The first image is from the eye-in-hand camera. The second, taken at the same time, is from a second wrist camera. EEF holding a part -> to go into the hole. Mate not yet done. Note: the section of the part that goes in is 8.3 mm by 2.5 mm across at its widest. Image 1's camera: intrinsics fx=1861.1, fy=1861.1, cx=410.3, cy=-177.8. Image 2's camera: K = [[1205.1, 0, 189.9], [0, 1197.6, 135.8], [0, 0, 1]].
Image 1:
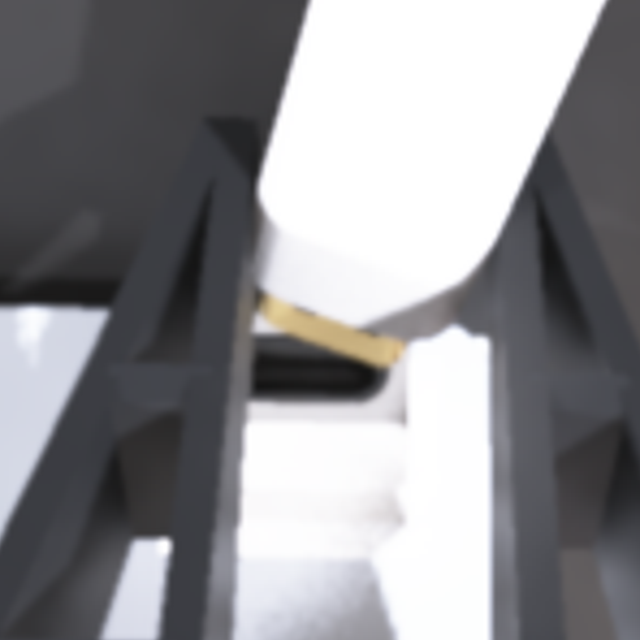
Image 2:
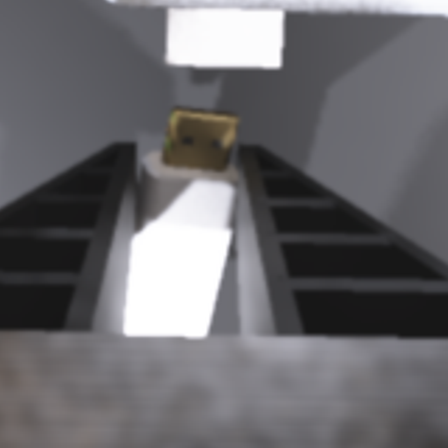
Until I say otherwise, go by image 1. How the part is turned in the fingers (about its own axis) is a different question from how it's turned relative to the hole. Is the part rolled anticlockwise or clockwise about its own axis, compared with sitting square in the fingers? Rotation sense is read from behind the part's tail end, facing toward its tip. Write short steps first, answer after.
Across its tip, its midline runs from (261, 304) to (402, 354)
Square in the fingers, that would run from (258, 320) to (404, 338)
So it's rolled about 14° clockwise
Final answer: clockwise
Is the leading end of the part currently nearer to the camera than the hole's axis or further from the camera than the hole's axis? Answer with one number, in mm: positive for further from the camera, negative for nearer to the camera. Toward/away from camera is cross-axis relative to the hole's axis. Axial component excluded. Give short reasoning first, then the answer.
Image 1: tip at (331, 329), hole at (301, 368)
Image 2: tip at (206, 112), hole at (222, 56)
Let g be the gap along the axis, d the offset away from image 1's camera, and s the offset to the right in image 1
s ≈ 1.7 mm
In image 1 it looks 2.0 mm out along the axis: 0.49 g + 0.87 d - 0.01 s = 2.0
In image 2 it looks 6.6 mm out along the axis: 0.96 g - 0.28 d - 0.01 s = 6.6
Solving: g = 6.5 mm, d = -1.3 mm
Final answer: -1.3
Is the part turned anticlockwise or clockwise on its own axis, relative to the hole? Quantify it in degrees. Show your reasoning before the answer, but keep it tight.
Across its tip, its midline runs from (261, 304) to (402, 354)
Matched to the hole, that would run from (258, 320) to (404, 338)
So it's rolled about 14° clockwise
Final answer: clockwise, 14 deg
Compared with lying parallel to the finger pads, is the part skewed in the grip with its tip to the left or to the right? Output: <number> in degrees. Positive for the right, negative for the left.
-11
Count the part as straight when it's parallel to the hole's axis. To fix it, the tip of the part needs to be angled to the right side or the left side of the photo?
It needs to be angled to the right side.
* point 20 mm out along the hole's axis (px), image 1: (297, 167)
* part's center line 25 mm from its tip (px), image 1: (433, 51)
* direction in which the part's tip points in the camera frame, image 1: [-0.22, 0.70, 0.69]
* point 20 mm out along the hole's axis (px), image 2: (218, 213)
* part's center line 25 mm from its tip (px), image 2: (163, 297)
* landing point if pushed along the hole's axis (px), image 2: (207, 59)
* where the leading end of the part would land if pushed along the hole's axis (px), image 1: (331, 388)
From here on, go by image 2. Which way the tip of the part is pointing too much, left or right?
It points too much to the right.
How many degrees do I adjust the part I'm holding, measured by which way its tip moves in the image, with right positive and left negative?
-11°
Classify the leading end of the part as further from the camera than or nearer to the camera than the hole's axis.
nearer
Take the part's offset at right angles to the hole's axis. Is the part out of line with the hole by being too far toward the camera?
Yes
